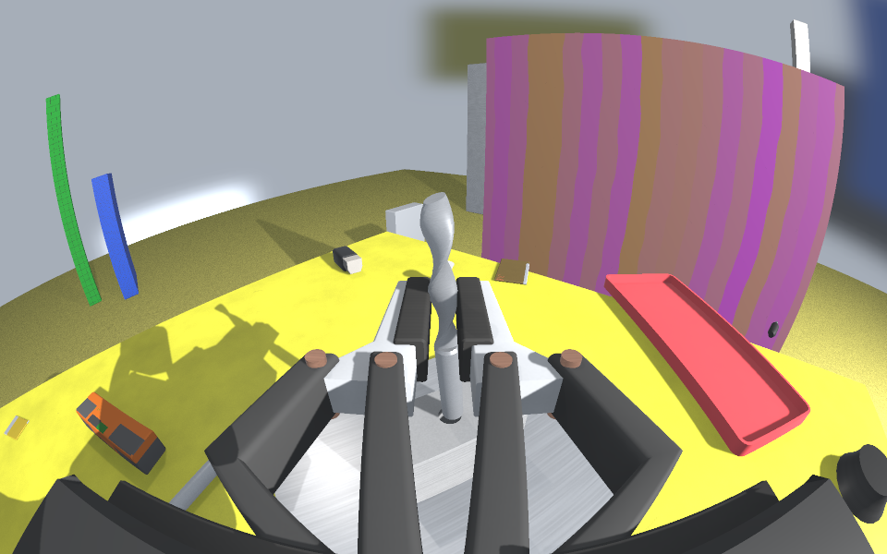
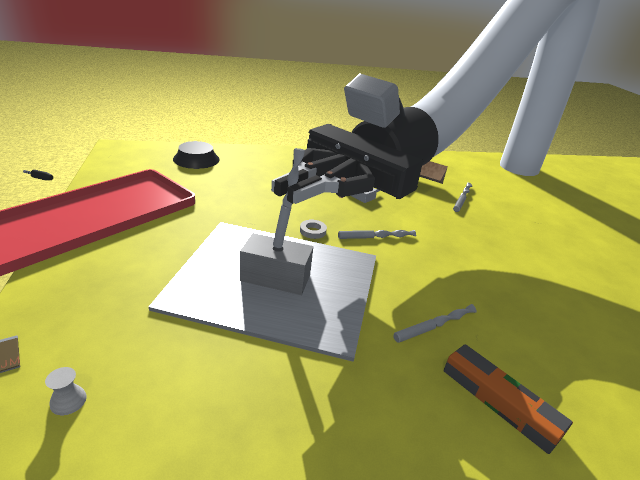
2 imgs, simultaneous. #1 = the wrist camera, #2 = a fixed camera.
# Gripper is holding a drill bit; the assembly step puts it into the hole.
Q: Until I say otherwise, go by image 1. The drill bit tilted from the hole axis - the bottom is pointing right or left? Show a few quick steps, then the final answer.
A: Bottom at (452, 412)
50 mm back along its center line: (445, 324)
If it were straight, that would be at (455, 311)
The difference has a component of 9.3 px left
At about 3.12 px/mm, that's 9.3 / 3.12 = 3.0 mm
Its tail end leans asin(3.0 / 50) = 3° that way, so its bottom points right
So: right
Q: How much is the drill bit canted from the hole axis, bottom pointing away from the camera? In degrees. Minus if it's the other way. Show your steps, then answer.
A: Bottom at (452, 412)
50 mm back along its center line: (445, 324)
If it were straight, that would be at (455, 311)
The difference has a component of 11.5 px towards the camera
At about 1.7 px/mm, that's 11.5 / 1.7 = 6.8 mm
Its tail end leans asin(6.8 / 50) = 8° that way, so its bottom points away from the camera
So: 8
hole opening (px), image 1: (449, 415)
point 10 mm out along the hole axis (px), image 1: (450, 399)
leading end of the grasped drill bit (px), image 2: (277, 246)
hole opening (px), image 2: (278, 248)
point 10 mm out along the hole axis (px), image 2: (278, 239)
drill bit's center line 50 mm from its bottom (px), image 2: (288, 196)
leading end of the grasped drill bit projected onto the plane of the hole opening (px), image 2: (277, 247)
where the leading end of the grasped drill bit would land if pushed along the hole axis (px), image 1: (452, 415)
